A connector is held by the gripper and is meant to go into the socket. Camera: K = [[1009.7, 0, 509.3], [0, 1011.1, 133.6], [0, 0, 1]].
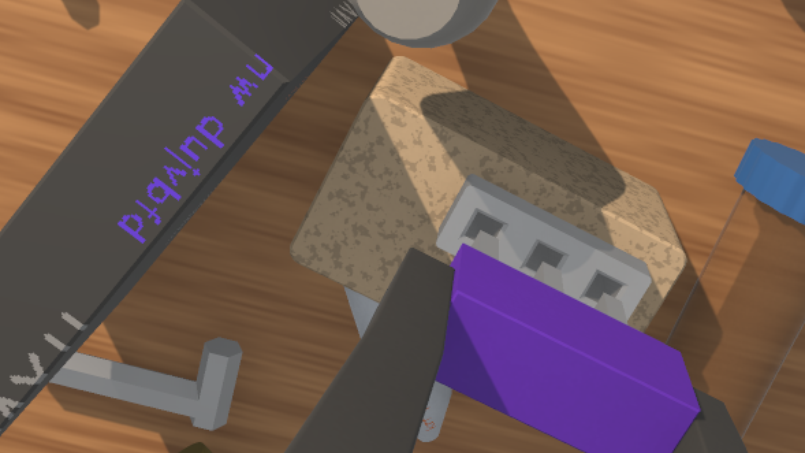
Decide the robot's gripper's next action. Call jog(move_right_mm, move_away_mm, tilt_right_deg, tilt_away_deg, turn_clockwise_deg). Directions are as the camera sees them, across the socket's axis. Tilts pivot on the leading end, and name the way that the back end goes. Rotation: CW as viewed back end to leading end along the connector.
jog(-0.3, -0.4, 0, 0, 0)

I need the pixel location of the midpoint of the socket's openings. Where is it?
(544, 262)

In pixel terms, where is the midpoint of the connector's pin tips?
(546, 274)

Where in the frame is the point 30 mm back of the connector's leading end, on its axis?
(554, 358)

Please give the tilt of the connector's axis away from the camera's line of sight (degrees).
23°

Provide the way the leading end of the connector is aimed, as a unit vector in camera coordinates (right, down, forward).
[0.00, -0.26, 0.96]

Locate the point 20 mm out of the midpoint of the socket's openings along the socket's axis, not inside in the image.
(547, 311)

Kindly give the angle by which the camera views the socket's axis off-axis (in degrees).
22°

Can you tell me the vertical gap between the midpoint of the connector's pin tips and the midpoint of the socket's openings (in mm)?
4.7 mm

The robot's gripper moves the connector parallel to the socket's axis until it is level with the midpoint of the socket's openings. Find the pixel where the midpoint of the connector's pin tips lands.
(546, 264)

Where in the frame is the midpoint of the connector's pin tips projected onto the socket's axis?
(545, 272)

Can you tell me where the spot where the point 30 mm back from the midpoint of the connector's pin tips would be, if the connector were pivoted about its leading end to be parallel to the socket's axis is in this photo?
(553, 358)
